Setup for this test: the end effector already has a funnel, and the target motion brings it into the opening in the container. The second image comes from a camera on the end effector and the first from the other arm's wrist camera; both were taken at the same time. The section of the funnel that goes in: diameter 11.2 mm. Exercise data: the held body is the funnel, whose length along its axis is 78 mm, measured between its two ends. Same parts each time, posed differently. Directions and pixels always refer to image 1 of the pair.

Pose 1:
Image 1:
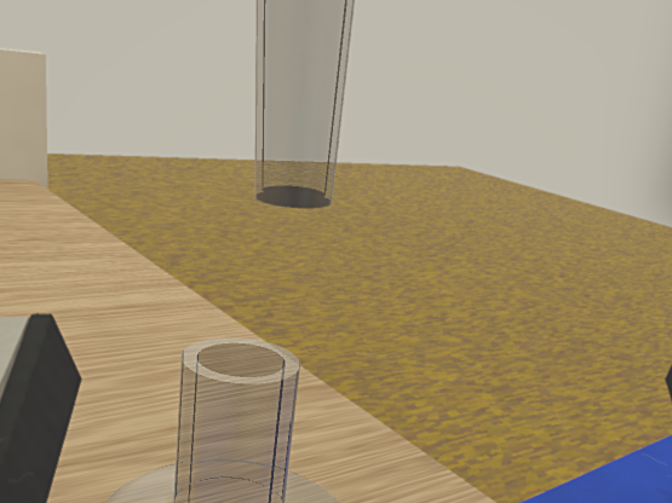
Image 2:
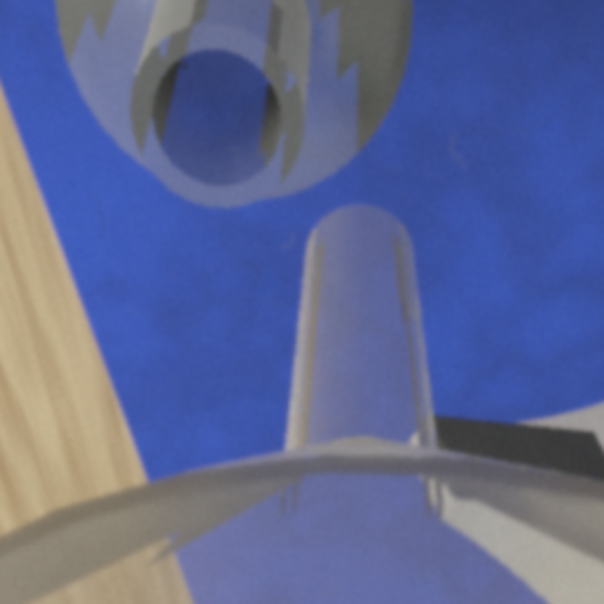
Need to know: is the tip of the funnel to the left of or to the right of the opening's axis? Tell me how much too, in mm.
Right, 4.7 mm
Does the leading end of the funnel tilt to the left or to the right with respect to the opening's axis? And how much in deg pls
Right, 2 deg
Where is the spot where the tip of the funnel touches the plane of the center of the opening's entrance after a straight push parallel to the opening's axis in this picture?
[273, 400]
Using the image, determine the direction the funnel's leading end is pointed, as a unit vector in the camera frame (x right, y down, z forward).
[-0.10, 0.91, 0.39]

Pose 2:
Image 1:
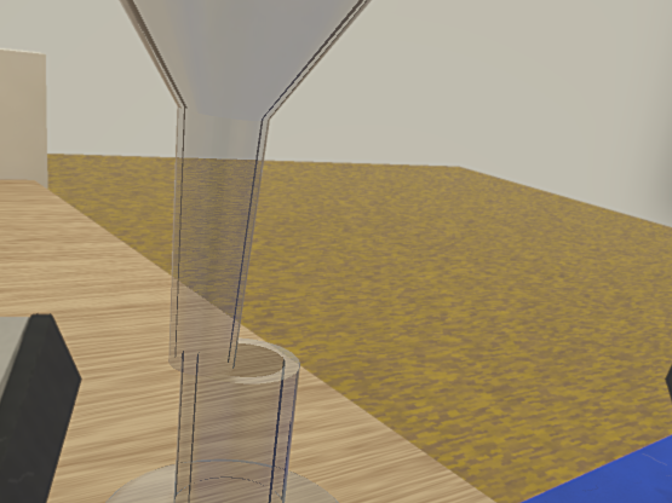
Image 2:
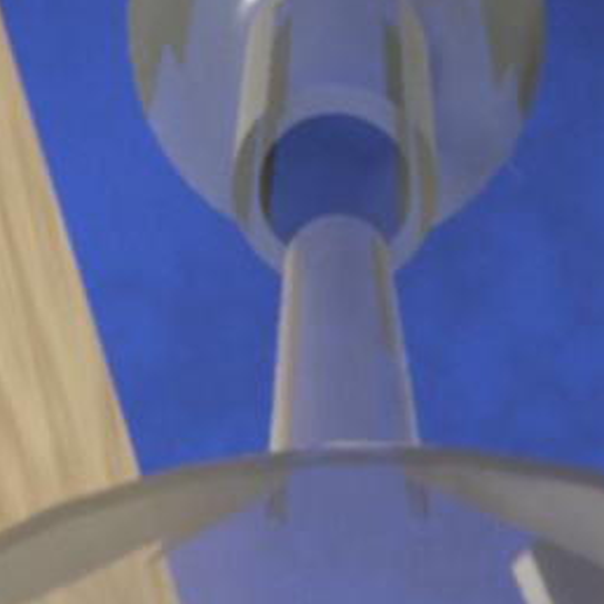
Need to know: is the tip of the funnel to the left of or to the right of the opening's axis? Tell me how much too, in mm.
Left, 5.4 mm
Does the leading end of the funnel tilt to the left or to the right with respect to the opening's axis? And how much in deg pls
Left, 1 deg
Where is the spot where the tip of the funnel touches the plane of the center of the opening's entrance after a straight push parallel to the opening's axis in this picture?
[201, 364]
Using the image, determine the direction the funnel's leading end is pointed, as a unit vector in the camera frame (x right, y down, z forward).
[-0.16, 0.91, 0.38]
